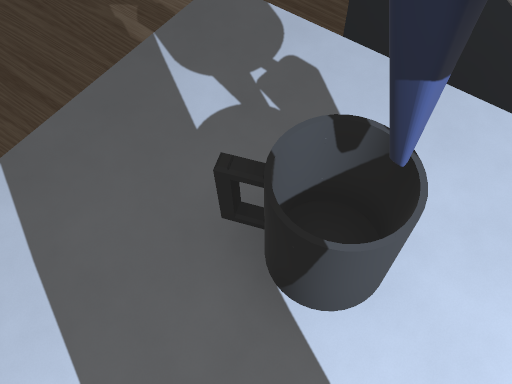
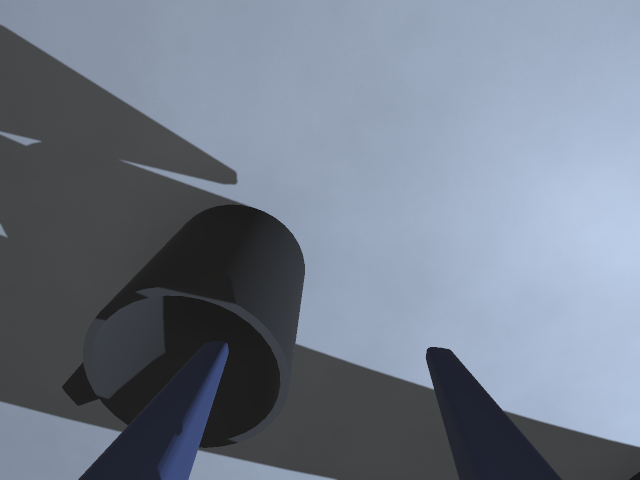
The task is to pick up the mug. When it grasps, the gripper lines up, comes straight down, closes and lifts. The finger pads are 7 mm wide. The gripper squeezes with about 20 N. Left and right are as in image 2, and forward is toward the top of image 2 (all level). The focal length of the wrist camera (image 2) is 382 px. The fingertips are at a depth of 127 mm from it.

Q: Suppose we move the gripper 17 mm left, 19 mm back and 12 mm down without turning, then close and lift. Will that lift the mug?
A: Yes.

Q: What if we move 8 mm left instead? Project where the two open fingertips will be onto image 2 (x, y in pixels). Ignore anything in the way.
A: (204, 347) and (401, 353)

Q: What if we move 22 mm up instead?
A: (209, 399) and (443, 406)

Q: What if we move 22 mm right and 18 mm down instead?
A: (297, 317) and (473, 321)

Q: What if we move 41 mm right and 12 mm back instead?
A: (348, 377) and (542, 383)

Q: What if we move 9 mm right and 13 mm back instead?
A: (258, 377) and (449, 383)

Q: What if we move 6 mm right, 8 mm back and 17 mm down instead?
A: (257, 335) and (429, 340)

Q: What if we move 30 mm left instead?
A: (138, 346) and (334, 351)

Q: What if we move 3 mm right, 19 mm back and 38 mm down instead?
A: (259, 326) and (408, 330)
